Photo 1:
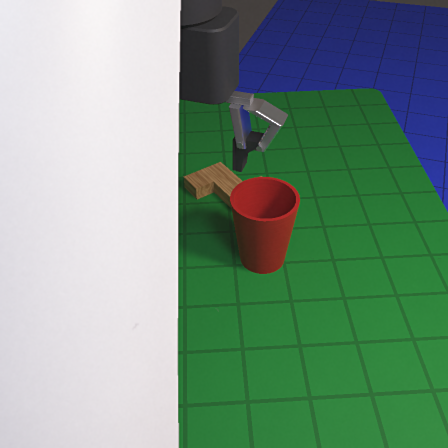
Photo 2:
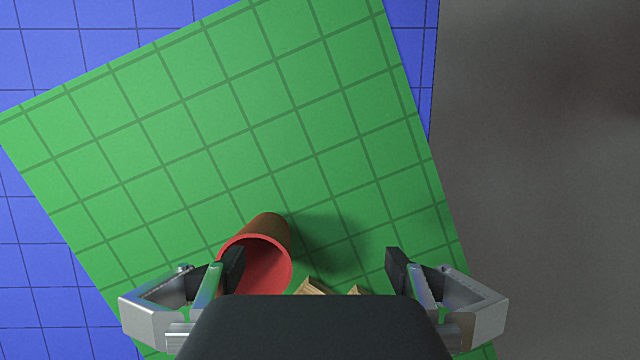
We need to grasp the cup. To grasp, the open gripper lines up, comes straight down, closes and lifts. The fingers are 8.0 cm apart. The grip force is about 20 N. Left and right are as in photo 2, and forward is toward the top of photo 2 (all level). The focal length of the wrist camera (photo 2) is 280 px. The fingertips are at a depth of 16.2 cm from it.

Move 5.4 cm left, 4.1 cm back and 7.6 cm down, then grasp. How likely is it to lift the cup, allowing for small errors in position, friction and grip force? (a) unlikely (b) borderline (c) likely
c

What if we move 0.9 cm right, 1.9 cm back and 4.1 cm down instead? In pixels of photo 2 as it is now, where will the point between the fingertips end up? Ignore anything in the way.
(328, 253)

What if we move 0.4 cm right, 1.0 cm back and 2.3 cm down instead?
(321, 254)

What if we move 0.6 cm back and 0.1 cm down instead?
(315, 264)

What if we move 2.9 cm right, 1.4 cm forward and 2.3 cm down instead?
(360, 220)

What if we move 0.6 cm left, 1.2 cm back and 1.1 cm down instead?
(306, 265)

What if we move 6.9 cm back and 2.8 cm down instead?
(316, 324)

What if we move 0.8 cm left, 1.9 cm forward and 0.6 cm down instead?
(301, 222)

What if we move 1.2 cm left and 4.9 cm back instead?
(295, 329)
